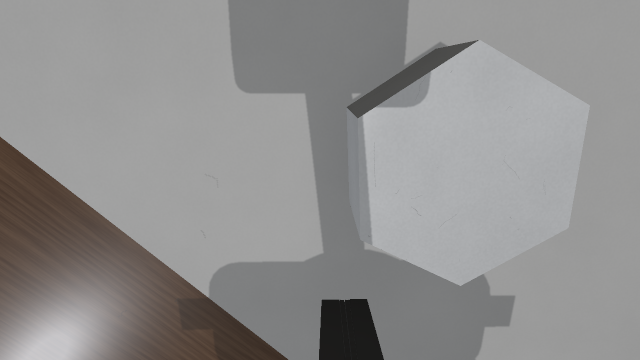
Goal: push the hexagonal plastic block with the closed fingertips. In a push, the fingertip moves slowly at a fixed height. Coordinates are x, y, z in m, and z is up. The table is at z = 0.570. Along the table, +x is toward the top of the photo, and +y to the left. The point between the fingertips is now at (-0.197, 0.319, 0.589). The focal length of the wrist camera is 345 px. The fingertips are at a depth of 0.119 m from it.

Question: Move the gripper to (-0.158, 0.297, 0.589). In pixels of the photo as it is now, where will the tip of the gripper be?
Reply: (415, 215)

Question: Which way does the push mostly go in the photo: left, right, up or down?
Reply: up

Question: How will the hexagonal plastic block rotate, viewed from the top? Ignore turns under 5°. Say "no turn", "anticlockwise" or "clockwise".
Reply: no turn
